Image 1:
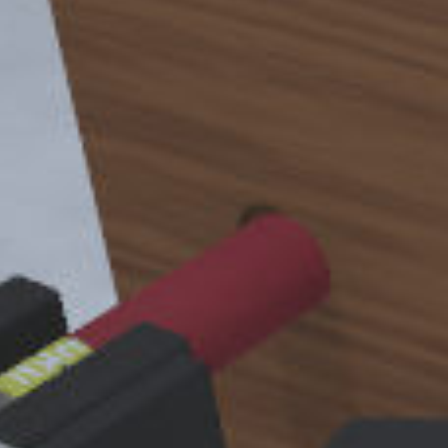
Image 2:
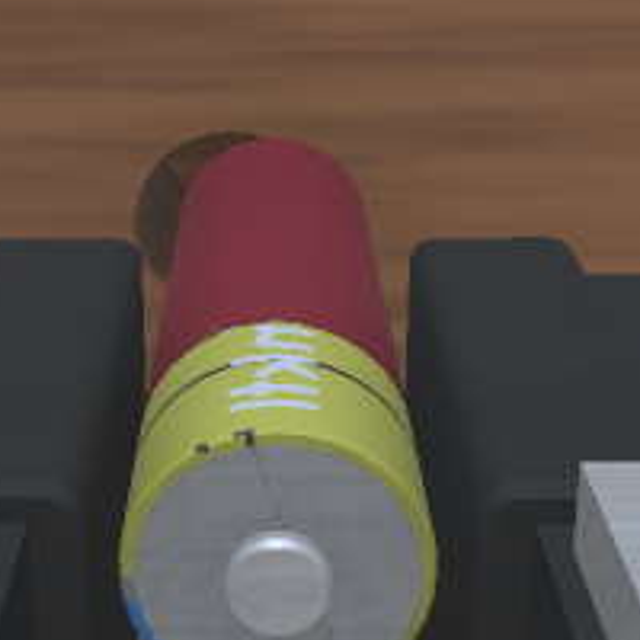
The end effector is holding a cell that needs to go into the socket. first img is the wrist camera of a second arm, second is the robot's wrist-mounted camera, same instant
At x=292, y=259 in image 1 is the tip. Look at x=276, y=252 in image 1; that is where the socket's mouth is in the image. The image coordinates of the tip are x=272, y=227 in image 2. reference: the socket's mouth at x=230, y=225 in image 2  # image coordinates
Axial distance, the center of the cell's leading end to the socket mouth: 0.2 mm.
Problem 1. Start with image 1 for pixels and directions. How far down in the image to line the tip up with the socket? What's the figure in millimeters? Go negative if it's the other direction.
-2.0
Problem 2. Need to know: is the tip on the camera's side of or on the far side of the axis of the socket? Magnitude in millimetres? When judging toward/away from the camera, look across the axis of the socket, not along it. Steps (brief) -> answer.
Image 1: tip at x=292, y=259, socket at x=276, y=252
Image 2: tip at x=272, y=227, socket at x=230, y=225
Let g be the gap along the axis, d the offset away from image 1's camera, and s the offset downward in image 1
s ≈ 2.0 mm
In image 1 it looks -1.4 mm out along the axis: 0.81 g + 0.59 d = -1.4
In image 2 it looks 3.2 mm across the axis (right is positive): -0.76 d + 0.65 s = 3.2
Solving: g = 0.1 mm, d = -2.5 mm
So: Camera's side, 2.5 mm
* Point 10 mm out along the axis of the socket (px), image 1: x=225, y=284
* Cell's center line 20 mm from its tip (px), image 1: x=188, y=326
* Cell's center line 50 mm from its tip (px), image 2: x=277, y=576
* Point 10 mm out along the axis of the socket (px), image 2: x=227, y=269
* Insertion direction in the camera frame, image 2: [0.02, -0.34, 0.94]
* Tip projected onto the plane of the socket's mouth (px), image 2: x=272, y=226
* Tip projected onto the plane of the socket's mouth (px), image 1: x=293, y=259
